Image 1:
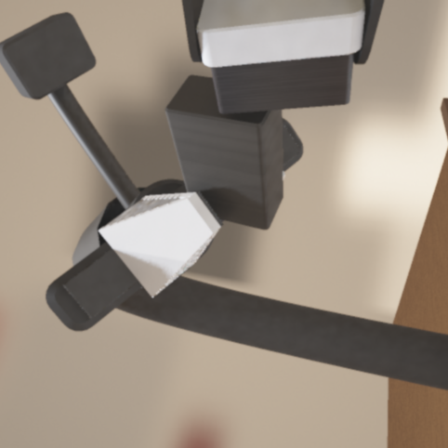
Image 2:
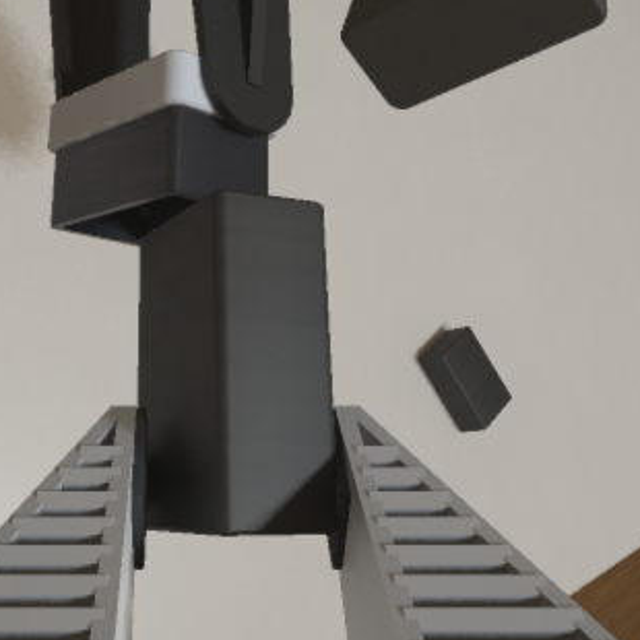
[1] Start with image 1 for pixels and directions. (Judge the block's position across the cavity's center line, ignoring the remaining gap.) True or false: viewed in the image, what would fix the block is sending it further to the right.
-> True

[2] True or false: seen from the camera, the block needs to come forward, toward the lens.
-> True

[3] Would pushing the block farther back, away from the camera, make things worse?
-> Yes

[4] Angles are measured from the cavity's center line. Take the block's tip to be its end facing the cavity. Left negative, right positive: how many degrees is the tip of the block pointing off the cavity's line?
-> 2°

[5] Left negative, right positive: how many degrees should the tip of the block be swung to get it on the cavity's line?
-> -2°
